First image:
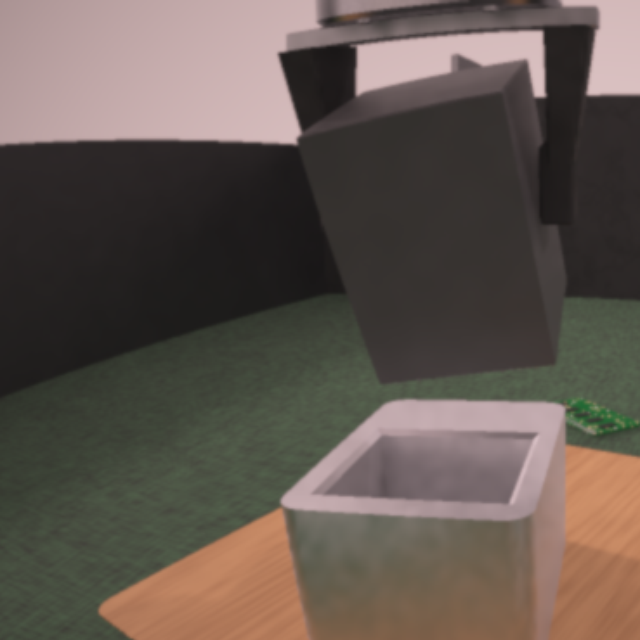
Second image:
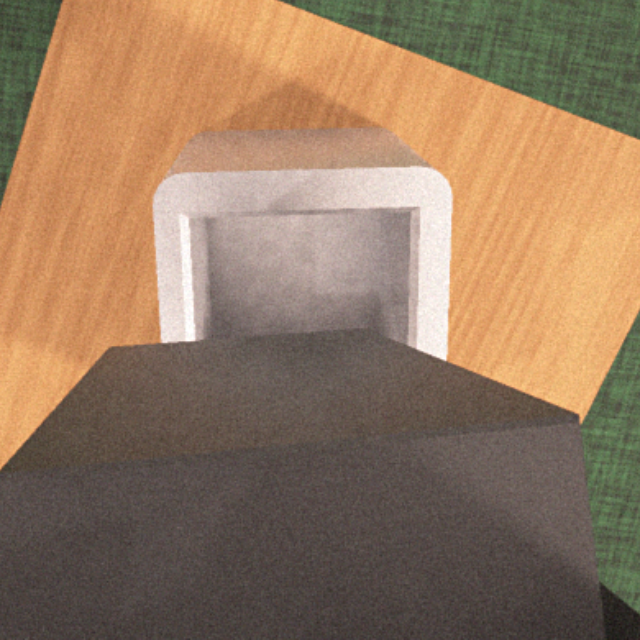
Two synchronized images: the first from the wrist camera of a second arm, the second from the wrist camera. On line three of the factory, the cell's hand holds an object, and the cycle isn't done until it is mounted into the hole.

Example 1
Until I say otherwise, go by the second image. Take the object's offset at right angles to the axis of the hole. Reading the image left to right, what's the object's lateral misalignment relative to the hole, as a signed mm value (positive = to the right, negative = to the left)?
-14.1 mm
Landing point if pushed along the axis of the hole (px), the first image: (483, 449)
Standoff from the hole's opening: 41.2 mm
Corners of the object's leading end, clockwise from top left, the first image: (421, 300), (565, 281), (554, 365), (382, 384)
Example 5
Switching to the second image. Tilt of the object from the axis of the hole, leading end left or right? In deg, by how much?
8° left
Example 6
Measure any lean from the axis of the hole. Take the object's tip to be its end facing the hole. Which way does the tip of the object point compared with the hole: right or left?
Left
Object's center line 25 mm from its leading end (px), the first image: (461, 259)
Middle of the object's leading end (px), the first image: (479, 328)
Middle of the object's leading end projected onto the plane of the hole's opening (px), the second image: (250, 364)
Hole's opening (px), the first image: (434, 460)
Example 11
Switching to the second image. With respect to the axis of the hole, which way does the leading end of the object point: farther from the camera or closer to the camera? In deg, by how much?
21° farther
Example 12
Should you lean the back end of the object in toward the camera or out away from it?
away
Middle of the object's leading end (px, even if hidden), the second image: (246, 472)
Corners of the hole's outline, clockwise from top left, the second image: (187, 220), (412, 214), (408, 415), (198, 422)
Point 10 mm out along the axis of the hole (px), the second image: (304, 340)
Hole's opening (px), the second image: (302, 321)
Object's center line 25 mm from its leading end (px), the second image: (259, 522)
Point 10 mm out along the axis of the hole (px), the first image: (432, 431)
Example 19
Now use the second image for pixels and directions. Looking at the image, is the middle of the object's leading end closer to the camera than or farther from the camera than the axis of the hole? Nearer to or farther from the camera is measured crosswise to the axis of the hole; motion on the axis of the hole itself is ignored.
Farther
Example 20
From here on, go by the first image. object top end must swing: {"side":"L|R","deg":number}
{"side":"R","deg":12}
